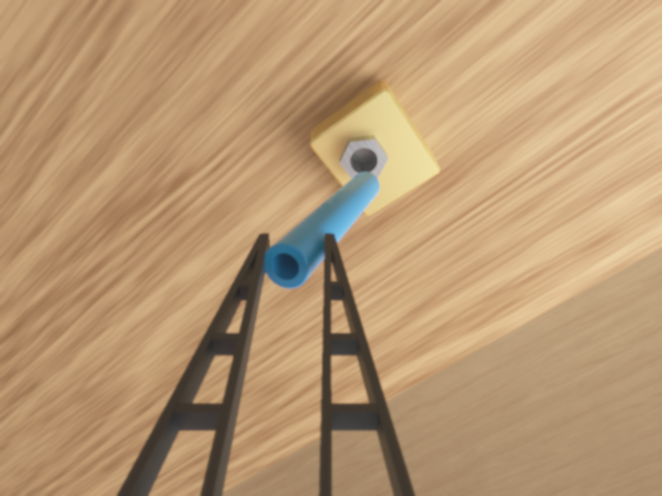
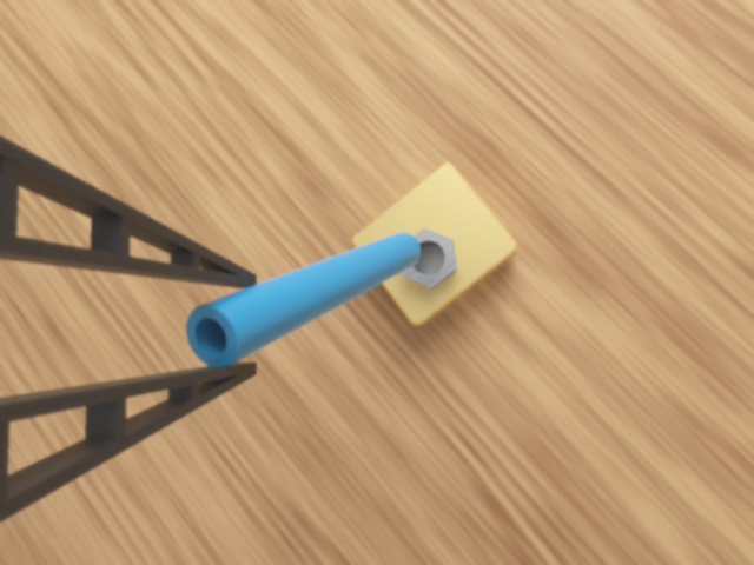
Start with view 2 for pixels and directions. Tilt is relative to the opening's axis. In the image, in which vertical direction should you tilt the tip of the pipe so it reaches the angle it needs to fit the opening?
Down
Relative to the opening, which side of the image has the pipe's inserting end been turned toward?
Right
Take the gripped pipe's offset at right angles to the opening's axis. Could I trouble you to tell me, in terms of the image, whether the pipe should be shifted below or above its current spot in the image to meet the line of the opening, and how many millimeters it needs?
Above, 1.7 mm
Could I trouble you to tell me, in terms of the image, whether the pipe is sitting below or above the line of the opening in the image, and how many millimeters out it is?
Below, 1.7 mm
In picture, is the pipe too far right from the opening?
No
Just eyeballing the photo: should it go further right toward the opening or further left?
It should go further right.
